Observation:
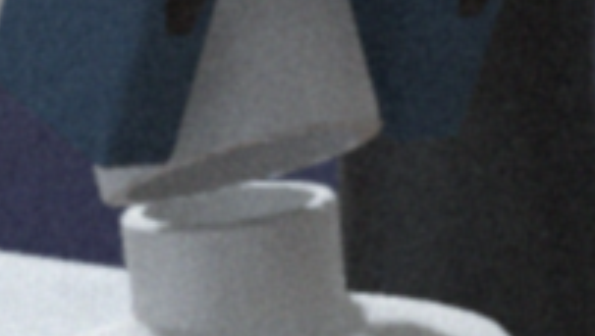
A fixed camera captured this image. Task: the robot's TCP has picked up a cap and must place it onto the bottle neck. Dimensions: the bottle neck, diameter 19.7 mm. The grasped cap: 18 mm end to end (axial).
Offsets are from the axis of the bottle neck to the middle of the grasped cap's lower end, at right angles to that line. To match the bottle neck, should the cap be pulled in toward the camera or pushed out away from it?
Pushed out
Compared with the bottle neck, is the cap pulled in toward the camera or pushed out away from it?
Pulled in
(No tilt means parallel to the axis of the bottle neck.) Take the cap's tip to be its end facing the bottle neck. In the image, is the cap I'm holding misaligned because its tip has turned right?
Yes
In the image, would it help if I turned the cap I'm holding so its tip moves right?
No
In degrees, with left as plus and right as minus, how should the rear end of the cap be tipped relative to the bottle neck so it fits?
-9°
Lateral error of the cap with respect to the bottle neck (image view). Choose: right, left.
Right
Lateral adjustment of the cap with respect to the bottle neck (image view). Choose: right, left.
Left
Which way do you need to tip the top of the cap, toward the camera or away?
toward
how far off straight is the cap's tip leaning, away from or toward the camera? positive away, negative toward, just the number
-19°
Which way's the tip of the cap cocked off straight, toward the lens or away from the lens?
Toward
